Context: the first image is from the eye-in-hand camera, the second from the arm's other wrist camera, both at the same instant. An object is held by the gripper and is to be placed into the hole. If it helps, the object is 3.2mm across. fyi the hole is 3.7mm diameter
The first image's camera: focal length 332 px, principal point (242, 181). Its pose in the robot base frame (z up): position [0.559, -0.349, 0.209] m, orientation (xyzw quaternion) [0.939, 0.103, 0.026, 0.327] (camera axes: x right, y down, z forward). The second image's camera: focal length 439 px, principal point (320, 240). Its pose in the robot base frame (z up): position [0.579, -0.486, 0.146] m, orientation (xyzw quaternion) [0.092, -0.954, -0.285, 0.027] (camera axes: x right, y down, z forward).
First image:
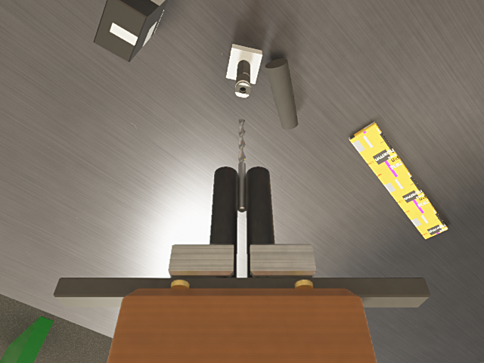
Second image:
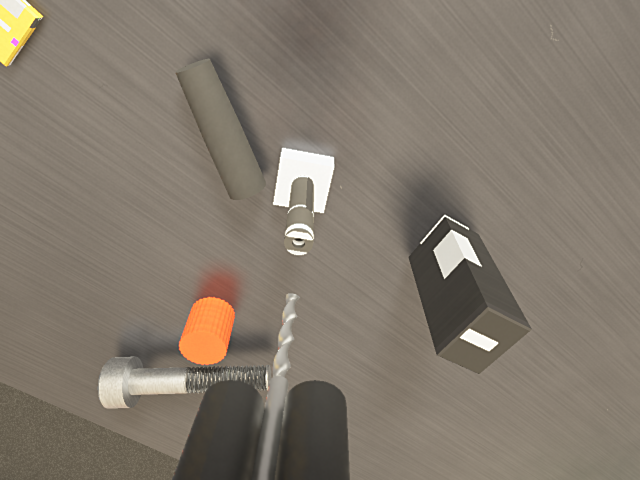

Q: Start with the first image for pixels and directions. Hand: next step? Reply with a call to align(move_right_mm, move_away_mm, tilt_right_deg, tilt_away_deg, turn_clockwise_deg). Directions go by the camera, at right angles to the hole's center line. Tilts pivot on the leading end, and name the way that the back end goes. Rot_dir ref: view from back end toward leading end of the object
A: align(-0.2, -3.2, -1, -11, 0)
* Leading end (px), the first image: (242, 120)
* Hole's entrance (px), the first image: (242, 90)
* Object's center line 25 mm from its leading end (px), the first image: (242, 158)
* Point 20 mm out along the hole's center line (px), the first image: (242, 107)
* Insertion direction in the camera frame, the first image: [0.02, -0.62, 0.78]
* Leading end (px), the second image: (292, 296)
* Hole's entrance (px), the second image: (298, 243)
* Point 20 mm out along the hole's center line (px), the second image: (295, 288)
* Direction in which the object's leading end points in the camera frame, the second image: [0.02, -0.38, 0.92]
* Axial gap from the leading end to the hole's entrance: 27 mm
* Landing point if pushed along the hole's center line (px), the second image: (297, 233)
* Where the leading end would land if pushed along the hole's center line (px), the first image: (242, 96)
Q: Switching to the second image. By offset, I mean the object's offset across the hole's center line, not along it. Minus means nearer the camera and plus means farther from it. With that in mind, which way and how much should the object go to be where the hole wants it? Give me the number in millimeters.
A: +3 mm
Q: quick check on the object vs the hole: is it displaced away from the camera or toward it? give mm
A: toward the camera, 3 mm
